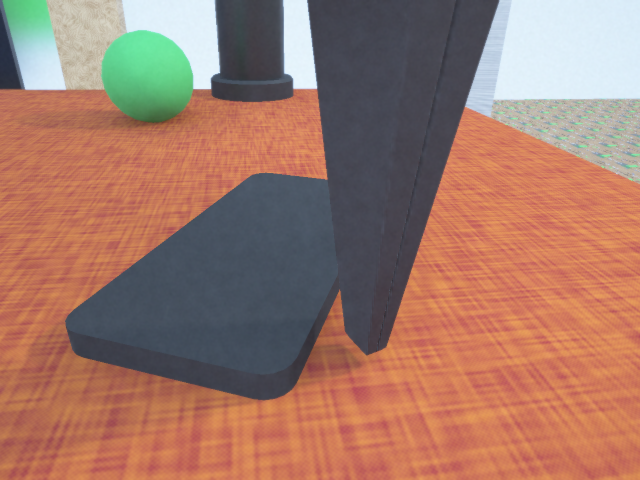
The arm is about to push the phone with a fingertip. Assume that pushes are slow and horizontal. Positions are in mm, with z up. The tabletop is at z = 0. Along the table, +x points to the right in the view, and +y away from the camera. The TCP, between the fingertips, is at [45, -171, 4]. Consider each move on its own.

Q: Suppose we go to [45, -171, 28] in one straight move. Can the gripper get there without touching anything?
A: Yes

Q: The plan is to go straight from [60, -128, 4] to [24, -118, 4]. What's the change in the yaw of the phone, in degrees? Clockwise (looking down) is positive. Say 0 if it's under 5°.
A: 0

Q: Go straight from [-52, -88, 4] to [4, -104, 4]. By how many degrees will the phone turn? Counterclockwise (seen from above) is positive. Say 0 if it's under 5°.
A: -8

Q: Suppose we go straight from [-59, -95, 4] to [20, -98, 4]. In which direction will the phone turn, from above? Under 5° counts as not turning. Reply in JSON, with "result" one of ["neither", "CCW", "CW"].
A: {"result": "CW"}

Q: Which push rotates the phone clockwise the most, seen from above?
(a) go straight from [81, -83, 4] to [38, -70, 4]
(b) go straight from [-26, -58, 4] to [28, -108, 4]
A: (b)
